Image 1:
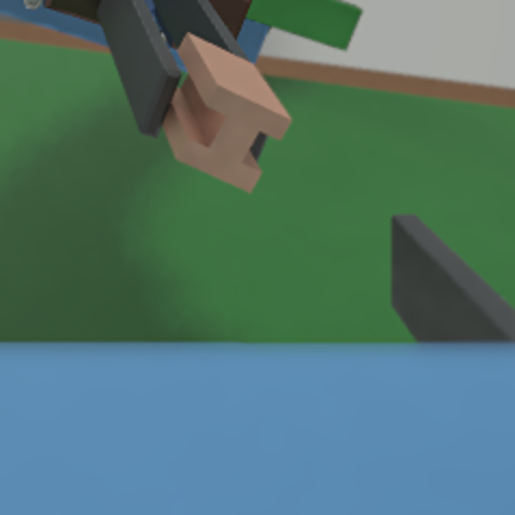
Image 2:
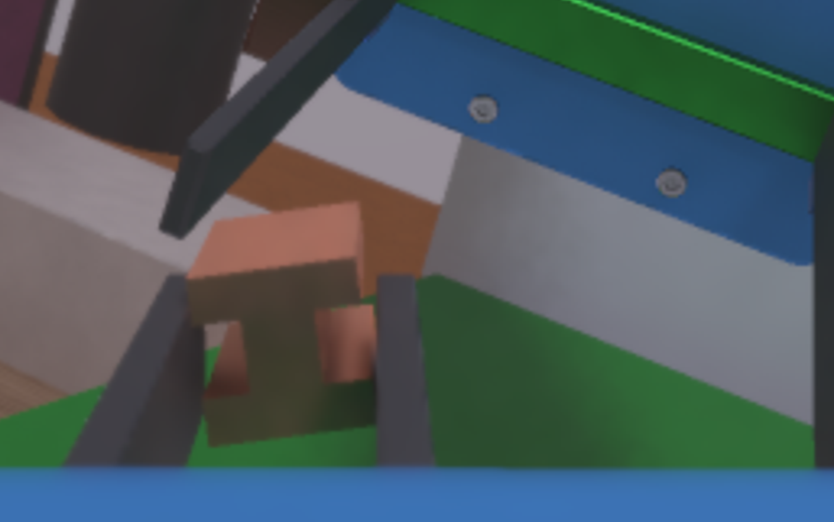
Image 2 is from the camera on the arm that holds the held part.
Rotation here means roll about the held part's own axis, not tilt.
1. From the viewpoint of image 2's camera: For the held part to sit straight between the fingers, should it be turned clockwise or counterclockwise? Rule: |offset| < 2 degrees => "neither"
Clockwise
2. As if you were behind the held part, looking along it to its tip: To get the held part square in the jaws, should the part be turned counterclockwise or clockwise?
Clockwise
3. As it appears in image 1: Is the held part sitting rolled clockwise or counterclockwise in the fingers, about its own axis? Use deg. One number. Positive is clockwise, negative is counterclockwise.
7.6
